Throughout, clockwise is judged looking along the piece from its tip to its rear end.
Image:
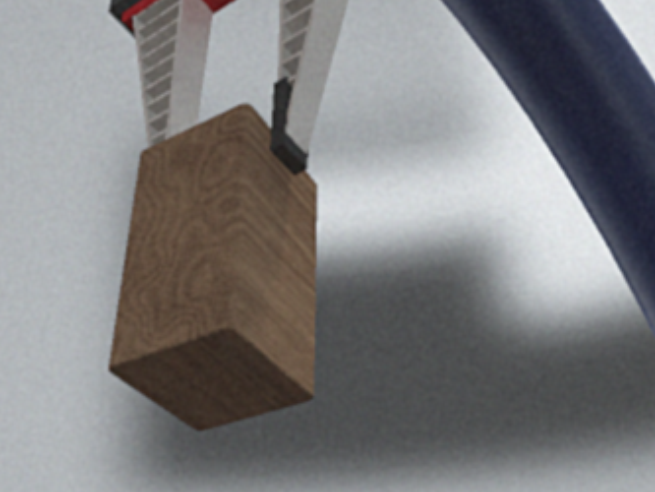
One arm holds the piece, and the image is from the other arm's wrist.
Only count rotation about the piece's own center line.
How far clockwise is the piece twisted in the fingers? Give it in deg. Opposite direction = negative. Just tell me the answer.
4
